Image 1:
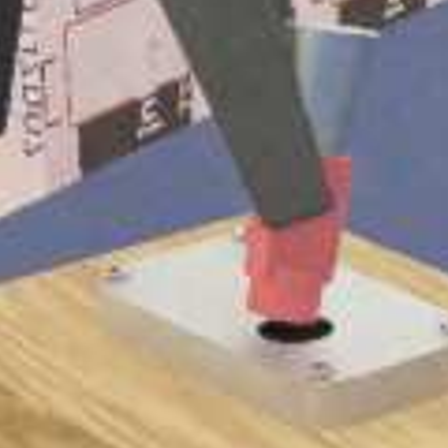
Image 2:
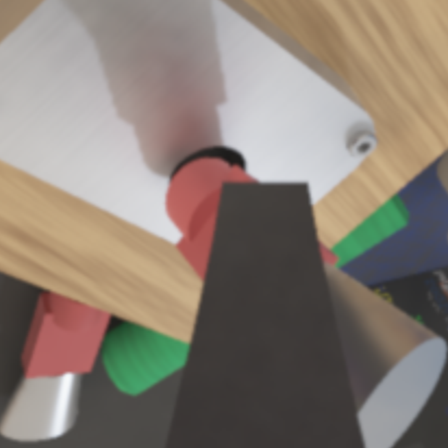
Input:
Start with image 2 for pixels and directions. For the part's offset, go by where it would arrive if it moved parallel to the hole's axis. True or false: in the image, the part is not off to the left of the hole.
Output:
False

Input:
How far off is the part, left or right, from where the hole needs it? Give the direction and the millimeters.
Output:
3 mm left

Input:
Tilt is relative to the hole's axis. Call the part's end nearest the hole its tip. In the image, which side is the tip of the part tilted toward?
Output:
Left

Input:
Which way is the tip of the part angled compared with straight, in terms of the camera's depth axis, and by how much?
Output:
Away from the camera, 9.6°

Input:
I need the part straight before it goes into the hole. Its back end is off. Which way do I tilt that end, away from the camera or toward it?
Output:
Away from the camera.
